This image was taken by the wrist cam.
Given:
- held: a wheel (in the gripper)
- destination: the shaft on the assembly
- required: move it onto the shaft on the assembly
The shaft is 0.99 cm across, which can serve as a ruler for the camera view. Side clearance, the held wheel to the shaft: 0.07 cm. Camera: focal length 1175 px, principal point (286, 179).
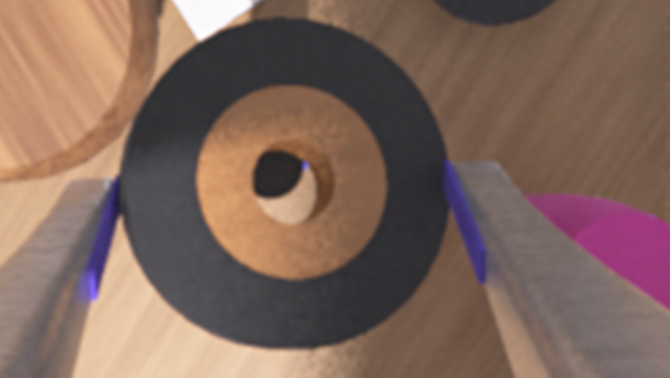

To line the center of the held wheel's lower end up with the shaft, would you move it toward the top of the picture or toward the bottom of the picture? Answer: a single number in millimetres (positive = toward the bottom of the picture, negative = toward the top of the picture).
-2.8

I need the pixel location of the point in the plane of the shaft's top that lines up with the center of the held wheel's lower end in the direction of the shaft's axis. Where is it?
(277, 184)

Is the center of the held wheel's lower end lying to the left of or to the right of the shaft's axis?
right

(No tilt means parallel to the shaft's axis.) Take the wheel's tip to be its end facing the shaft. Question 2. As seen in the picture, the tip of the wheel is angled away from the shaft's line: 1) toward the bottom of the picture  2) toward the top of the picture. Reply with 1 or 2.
1

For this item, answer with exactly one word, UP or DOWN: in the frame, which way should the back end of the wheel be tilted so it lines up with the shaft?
DOWN

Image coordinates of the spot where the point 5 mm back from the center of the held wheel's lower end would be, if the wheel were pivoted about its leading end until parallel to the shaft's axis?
(277, 192)

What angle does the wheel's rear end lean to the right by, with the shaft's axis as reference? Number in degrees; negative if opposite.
14

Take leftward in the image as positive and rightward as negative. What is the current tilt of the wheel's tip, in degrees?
14°

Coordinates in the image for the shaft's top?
(270, 166)

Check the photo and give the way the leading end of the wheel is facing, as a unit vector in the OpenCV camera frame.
[-0.24, 0.13, 0.96]

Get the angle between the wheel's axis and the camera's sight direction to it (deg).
15°

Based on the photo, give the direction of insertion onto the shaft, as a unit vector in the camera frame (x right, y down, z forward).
[-0.01, -0.07, 1.00]

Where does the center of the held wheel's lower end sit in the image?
(277, 189)
